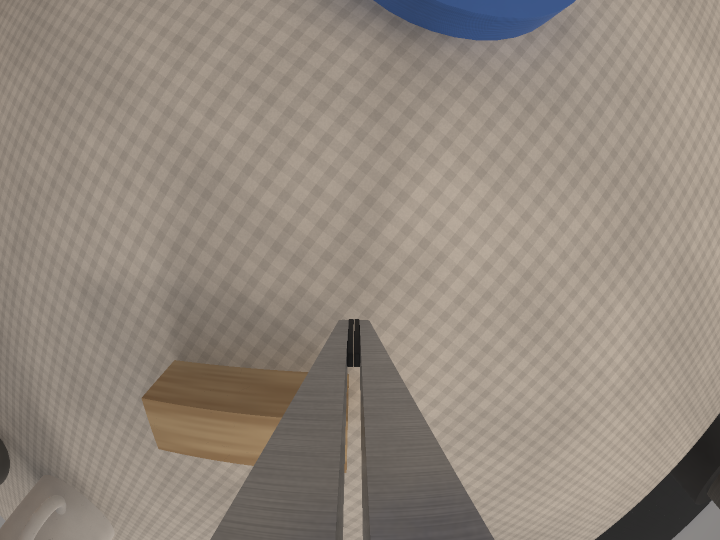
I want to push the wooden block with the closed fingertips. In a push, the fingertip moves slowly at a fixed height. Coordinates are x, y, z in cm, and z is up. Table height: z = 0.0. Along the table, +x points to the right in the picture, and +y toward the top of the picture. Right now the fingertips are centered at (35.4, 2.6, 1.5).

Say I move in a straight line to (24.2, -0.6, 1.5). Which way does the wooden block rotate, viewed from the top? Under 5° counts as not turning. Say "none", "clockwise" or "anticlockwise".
none
